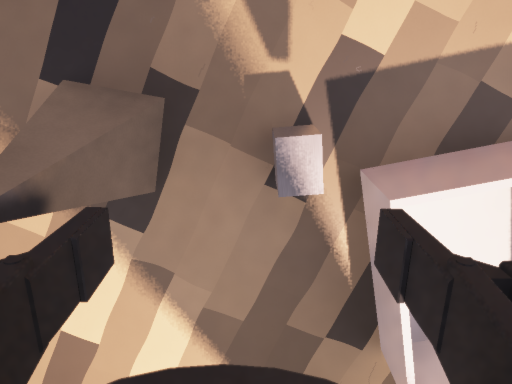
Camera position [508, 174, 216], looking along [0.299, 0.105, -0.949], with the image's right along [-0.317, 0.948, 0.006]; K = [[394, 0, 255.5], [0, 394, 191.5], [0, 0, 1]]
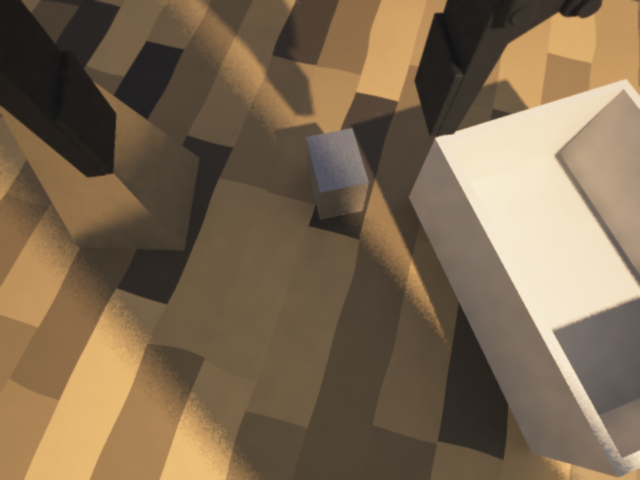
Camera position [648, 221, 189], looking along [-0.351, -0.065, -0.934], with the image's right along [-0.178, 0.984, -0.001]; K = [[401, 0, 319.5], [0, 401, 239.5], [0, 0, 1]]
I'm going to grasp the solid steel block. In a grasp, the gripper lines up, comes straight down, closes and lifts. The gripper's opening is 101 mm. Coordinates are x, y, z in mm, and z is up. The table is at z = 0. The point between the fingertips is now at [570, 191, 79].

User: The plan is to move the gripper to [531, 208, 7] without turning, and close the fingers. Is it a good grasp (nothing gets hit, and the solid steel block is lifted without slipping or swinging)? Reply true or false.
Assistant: true

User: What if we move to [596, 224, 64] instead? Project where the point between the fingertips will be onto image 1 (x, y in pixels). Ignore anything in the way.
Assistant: [297, 295]

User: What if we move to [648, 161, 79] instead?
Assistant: [122, 374]

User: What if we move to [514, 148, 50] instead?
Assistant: [187, 54]

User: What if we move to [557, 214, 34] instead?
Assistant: [300, 188]

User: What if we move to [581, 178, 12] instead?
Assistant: [218, 196]

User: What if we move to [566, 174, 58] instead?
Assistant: [211, 197]

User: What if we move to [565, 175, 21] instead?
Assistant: [220, 171]

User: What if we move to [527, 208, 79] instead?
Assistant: [330, 145]
